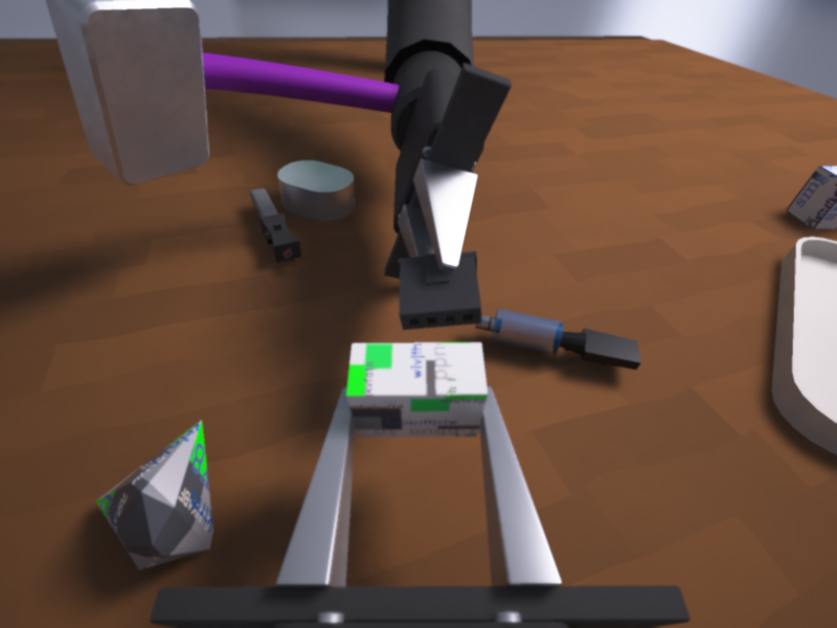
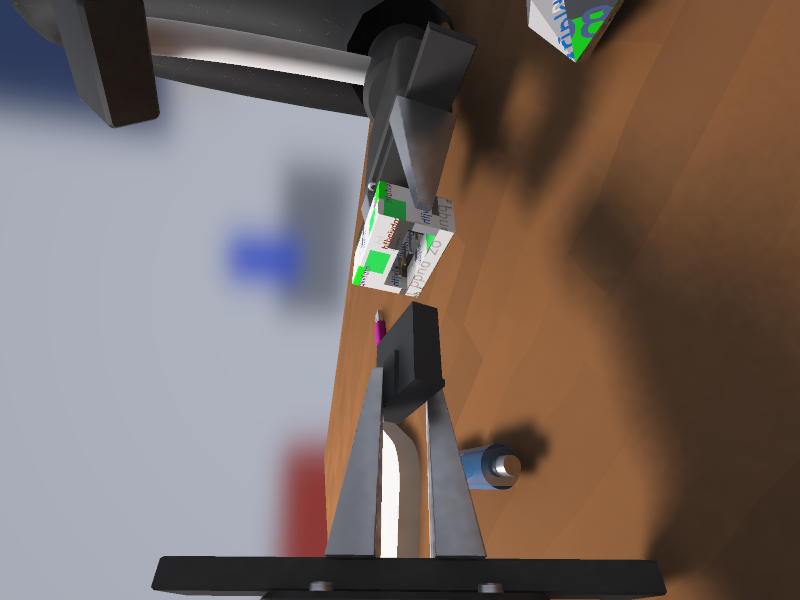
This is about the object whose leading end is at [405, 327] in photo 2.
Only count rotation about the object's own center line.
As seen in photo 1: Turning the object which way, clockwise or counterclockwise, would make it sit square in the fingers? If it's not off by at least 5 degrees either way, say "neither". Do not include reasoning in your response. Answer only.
Clockwise
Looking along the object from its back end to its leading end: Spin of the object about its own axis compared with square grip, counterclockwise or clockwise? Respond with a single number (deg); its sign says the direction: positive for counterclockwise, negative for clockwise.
-25.9
